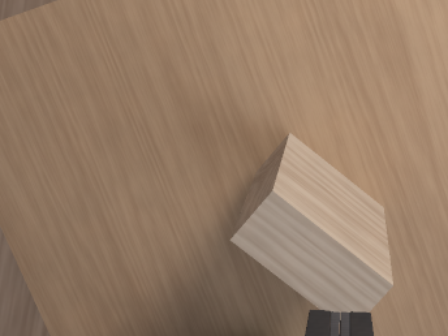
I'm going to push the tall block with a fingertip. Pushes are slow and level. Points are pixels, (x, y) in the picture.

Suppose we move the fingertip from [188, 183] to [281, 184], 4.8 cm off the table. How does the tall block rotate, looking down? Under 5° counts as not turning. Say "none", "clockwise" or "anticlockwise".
clockwise
